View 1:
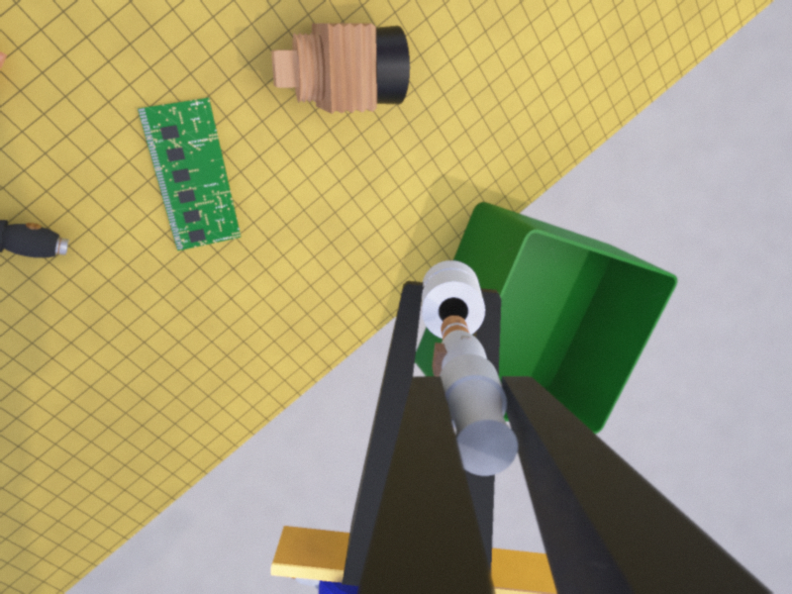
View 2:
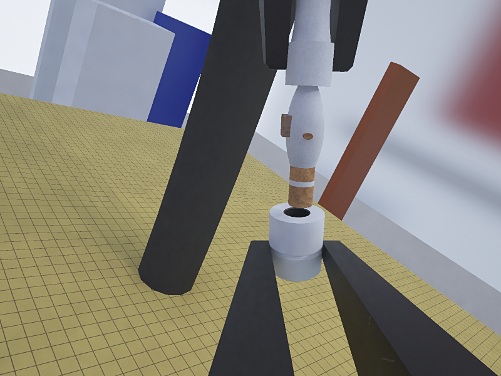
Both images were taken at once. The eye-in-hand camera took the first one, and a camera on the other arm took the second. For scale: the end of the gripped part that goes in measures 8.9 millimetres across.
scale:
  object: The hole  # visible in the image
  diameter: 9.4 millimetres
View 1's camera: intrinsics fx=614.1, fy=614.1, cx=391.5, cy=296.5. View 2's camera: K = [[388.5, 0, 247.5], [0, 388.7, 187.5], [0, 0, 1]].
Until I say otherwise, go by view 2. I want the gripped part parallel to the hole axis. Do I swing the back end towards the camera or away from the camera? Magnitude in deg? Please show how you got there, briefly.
If it were straight, the gripped part would be seen about 69° from end-on
It's seen about 73° from end-on
Its back end leans 73 - 69 = 4° away from the camera, so its tip points towards the camera
=> towards, 4°
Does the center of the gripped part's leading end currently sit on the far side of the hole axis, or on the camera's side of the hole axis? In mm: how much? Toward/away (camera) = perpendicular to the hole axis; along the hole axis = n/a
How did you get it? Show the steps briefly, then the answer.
View 2: tip at (300, 204), hole at (296, 212)
View 1: tip at (454, 328), hole at (453, 311)
Let g be the gap along the axis, d the offset away from view 2's camera, and s the offset to the right in view 2
s ≈ 1.1 mm
In view 2 it looks 2.8 mm out along the axis: 0.93 g + 0.38 d = 2.8
In view 1 it looks 5.5 mm out along the axis: 0.38 g - 0.86 d + 0.36 s = 5.5
Solving: g = 4.6 mm, d = -3.9 mm
=> camera's side, 3.9 mm
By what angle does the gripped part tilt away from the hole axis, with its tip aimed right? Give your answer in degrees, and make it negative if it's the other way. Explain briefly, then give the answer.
Tip at (300, 204)
50 mm back along its center line: (309, 61)
If it were straight, that would be at (306, 60)
The difference has a component of 2.6 px right
At about 3.07 px/mm, that's 2.6 / 3.07 = 0.8 mm
Its back end leans asin(0.8 / 50) = 1° that way, so its tip points left
=> -1
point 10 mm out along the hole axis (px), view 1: (454, 323)
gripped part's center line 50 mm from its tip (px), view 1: (471, 394)
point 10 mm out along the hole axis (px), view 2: (298, 187)
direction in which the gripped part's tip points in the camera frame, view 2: [-0.03, 0.97, 0.25]
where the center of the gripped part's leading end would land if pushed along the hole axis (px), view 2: (299, 216)
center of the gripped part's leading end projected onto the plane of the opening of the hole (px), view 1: (453, 322)
